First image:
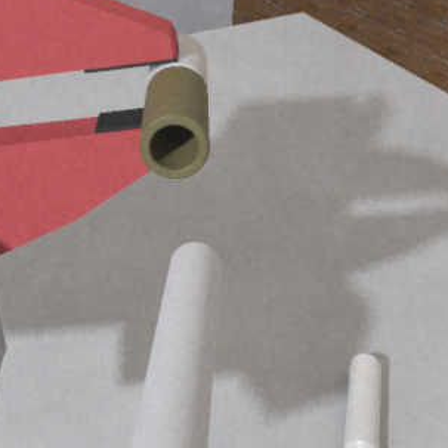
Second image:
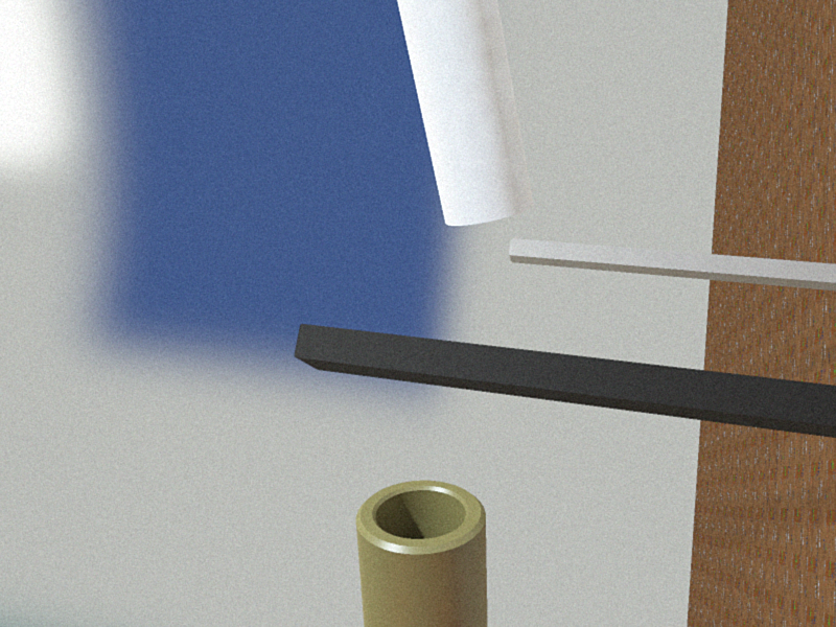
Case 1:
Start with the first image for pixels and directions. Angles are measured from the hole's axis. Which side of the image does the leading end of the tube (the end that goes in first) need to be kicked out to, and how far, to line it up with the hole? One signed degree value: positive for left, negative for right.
3°
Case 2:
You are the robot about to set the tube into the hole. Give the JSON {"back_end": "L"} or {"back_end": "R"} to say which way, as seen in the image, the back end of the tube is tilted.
{"back_end": "L"}
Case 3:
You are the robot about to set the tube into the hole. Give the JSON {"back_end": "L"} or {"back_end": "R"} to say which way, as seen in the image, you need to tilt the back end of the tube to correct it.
{"back_end": "R"}
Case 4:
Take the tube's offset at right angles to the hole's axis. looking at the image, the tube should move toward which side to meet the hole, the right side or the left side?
the left side
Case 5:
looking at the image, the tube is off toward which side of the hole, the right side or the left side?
the right side
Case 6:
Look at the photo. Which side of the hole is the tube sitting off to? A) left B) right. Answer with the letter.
B
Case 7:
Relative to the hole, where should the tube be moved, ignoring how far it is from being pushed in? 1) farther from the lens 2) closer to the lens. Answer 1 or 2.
2
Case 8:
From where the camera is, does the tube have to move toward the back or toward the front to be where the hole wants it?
front
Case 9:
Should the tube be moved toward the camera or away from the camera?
toward the camera
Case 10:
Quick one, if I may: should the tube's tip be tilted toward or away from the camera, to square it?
Toward
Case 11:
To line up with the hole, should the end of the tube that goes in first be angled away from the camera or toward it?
toward
